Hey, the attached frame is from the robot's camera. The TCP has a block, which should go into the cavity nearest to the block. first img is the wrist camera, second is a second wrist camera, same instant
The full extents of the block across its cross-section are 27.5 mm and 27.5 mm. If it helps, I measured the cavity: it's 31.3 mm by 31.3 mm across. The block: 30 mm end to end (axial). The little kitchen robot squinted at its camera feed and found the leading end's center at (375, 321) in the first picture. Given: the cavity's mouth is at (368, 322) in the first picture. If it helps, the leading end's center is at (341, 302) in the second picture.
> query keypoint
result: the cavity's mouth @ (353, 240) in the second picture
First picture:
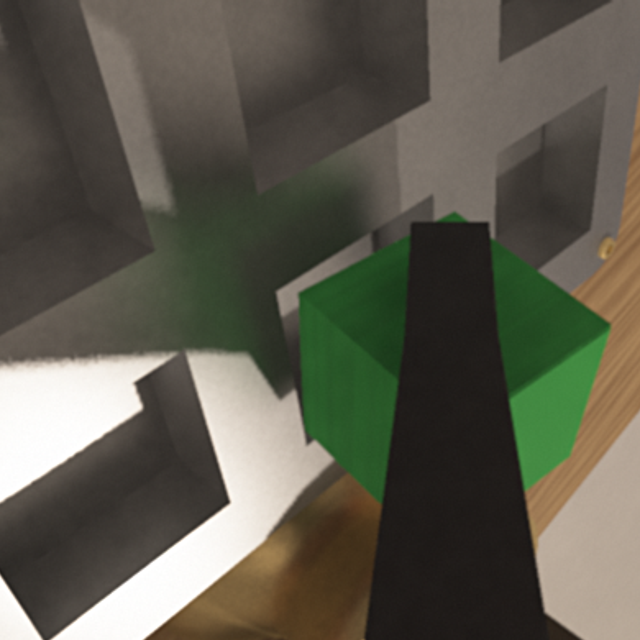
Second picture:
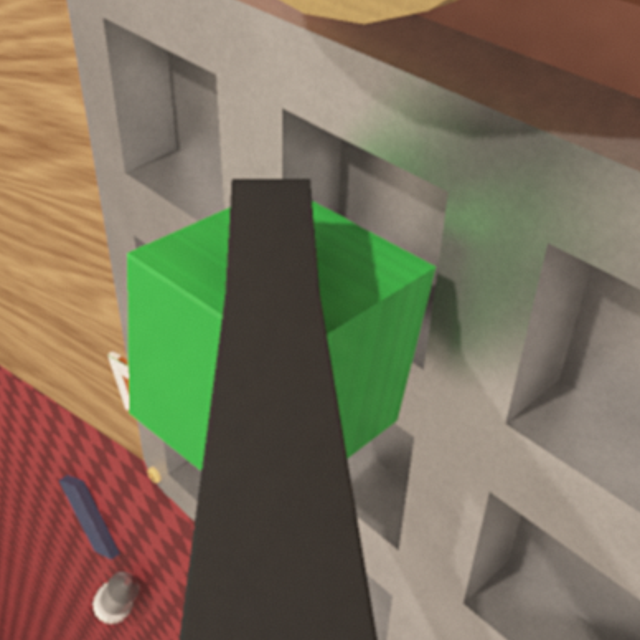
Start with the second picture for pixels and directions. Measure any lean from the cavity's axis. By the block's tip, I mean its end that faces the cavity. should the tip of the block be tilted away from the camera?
no
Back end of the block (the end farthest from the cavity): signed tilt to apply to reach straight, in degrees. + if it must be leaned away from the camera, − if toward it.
8°
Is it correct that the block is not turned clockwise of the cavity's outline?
No
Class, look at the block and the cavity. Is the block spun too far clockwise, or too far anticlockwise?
clockwise
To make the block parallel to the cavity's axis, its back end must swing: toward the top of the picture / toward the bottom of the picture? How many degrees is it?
1° down
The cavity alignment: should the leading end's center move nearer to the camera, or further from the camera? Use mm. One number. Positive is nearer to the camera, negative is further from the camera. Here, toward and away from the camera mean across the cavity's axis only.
2.0
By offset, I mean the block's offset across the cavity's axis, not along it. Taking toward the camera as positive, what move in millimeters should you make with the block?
2.0 mm
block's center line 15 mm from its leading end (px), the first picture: (446, 381)
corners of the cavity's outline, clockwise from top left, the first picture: (276, 291), (433, 193), (438, 346), (306, 446)
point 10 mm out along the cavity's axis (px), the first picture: (415, 350)
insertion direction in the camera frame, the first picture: [-0.74, -0.46, 0.48]
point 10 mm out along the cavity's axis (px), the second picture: (305, 268)
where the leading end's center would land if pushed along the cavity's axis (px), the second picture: (370, 285)
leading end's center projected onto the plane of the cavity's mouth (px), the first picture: (346, 304)
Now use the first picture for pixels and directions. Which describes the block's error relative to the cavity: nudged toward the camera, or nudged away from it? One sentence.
It's nudged toward the camera.
